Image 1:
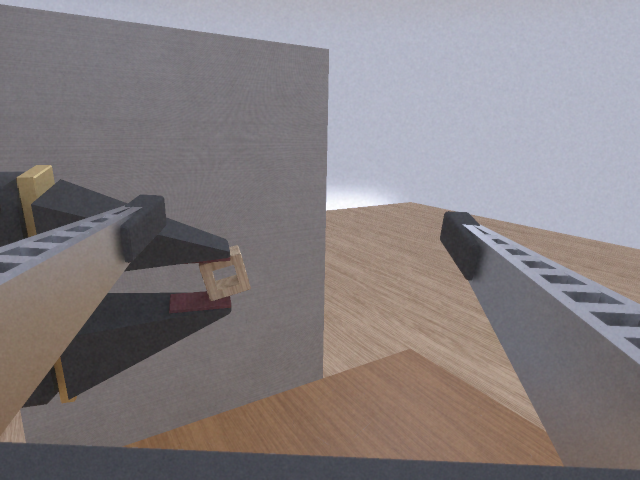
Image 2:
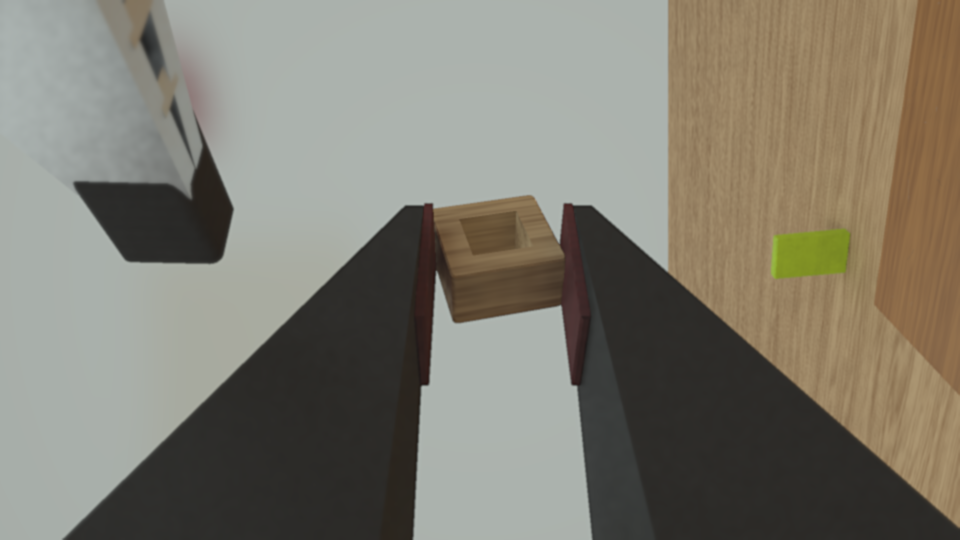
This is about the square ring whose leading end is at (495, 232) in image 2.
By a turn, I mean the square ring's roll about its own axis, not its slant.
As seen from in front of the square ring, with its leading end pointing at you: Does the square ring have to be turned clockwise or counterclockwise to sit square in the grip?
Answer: clockwise
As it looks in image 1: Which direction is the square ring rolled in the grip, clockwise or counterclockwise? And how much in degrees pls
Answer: 14° counterclockwise
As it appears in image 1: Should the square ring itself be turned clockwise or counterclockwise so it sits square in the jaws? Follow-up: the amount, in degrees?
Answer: 14° clockwise
